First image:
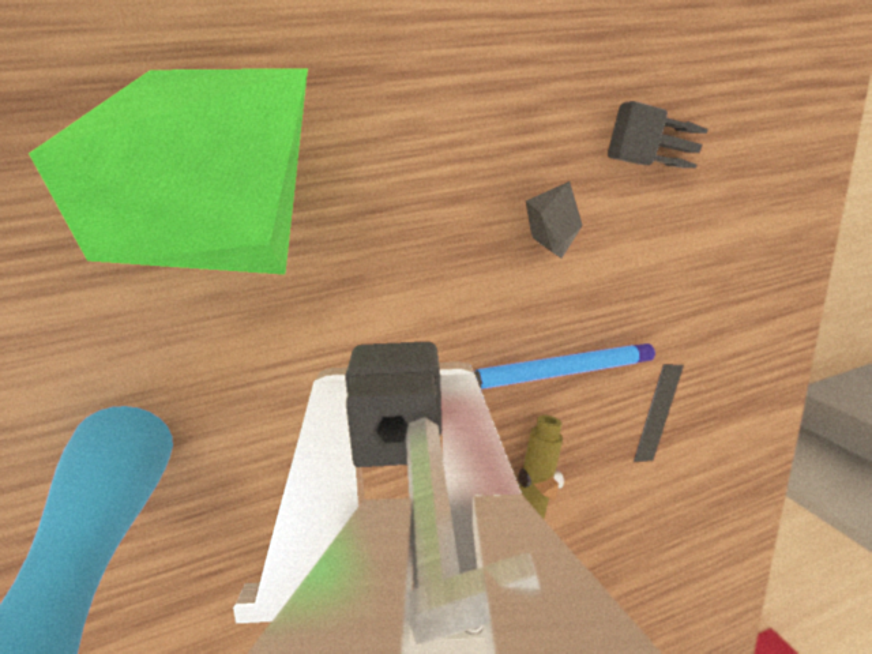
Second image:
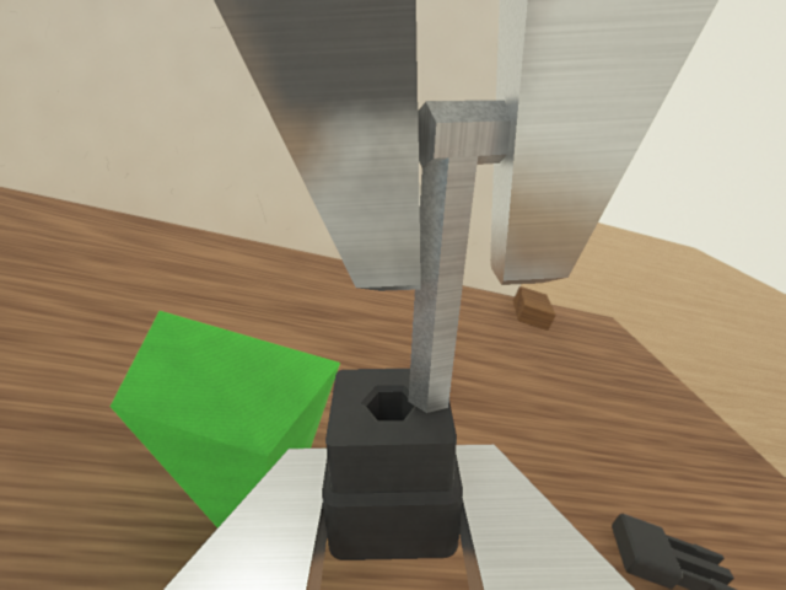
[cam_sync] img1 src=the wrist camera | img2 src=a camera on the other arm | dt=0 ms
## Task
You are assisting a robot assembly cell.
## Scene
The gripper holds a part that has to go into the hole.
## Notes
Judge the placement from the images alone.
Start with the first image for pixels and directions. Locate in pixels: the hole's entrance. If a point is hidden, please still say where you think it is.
(393, 431)

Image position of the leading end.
(422, 430)

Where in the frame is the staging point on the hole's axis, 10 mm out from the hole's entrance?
(391, 461)

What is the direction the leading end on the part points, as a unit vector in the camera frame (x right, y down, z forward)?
[-0.08, -0.40, 0.91]

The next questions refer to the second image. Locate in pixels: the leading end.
(429, 398)

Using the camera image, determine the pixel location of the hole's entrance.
(390, 402)

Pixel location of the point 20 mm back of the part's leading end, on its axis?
(438, 290)

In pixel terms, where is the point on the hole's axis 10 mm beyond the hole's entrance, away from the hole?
(389, 350)

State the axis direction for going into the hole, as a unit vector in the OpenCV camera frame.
[0.02, 0.89, 0.45]

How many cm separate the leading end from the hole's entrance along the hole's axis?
0.0 cm

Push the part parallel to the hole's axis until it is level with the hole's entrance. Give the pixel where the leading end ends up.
(429, 400)

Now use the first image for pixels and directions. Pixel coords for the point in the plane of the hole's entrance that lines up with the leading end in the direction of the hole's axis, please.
(421, 429)

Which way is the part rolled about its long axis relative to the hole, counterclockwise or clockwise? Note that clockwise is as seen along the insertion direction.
Counterclockwise

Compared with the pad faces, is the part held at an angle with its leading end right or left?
Left

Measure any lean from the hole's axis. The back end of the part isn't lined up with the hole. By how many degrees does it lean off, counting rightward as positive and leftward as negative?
+2°

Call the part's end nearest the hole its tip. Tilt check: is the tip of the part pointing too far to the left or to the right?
left

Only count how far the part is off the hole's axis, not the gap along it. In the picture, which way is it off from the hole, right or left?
right

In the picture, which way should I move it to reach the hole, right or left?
left

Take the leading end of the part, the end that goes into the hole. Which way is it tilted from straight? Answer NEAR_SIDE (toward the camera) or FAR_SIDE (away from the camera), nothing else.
NEAR_SIDE

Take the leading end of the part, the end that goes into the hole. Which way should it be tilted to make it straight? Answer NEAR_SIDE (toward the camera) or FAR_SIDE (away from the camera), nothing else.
FAR_SIDE

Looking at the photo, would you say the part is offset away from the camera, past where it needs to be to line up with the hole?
No

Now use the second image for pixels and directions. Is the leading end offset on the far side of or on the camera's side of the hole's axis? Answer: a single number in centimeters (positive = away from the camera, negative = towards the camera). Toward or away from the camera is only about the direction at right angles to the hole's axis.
+0.1
